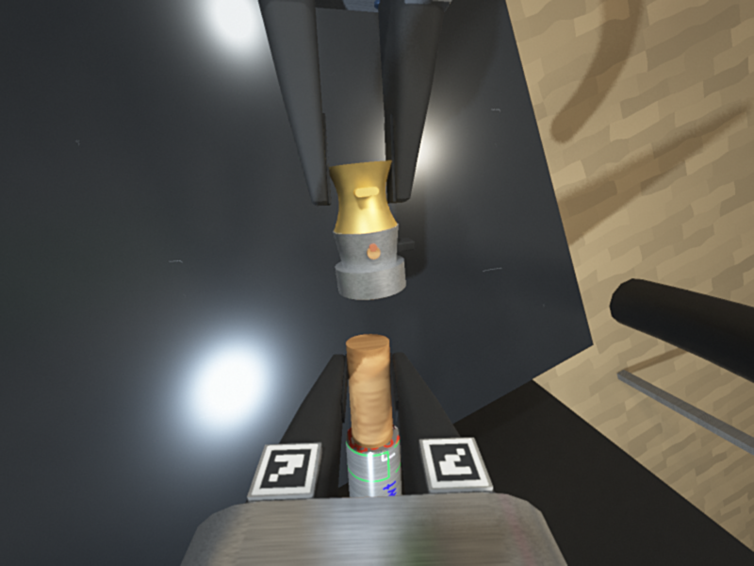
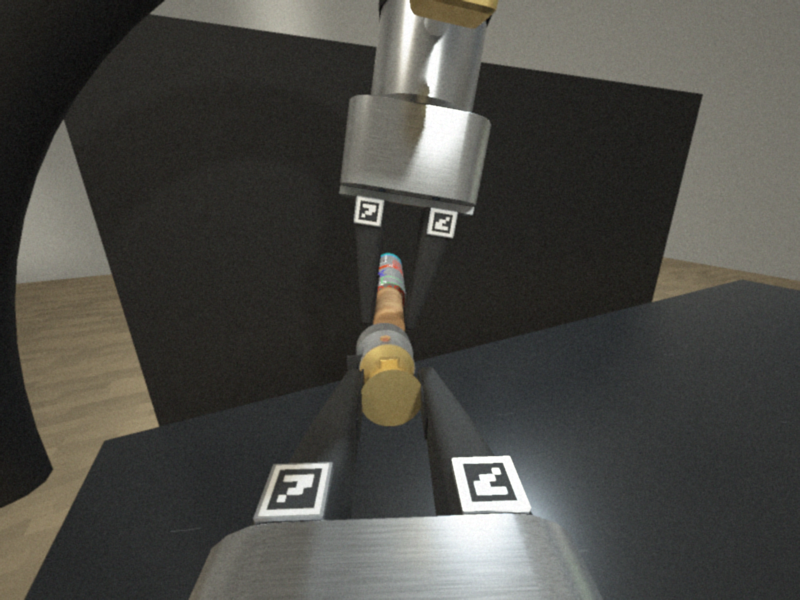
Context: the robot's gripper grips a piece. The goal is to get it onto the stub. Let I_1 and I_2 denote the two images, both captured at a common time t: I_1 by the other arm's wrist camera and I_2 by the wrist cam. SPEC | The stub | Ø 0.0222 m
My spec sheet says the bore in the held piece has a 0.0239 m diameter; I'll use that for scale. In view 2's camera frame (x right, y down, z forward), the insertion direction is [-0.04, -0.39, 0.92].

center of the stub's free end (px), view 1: [367, 341]
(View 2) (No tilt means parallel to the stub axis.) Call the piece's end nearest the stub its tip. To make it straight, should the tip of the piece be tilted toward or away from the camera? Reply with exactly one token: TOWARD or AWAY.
TOWARD
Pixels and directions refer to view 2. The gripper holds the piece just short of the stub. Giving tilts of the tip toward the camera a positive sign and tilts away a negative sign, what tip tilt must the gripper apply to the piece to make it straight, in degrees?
+7°
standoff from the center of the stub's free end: 28.5 mm
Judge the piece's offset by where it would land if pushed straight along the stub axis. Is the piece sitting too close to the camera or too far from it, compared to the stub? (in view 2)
Too close
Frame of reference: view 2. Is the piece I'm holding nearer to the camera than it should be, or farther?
It's nearer than it should be.
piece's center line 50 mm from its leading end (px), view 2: [390, 390]
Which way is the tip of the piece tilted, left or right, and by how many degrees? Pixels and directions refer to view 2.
Left, 4 degrees
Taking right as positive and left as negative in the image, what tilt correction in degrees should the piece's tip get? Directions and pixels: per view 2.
4°
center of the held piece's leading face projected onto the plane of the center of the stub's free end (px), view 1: [374, 341]
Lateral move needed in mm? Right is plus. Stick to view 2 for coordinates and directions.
3.6 mm
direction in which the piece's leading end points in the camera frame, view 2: [-0.12, -0.27, 0.96]
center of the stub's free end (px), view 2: [388, 328]
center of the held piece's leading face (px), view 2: [383, 347]
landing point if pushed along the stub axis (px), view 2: [383, 326]
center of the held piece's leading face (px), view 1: [372, 287]
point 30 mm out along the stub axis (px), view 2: [389, 351]
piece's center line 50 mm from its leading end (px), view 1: [360, 181]
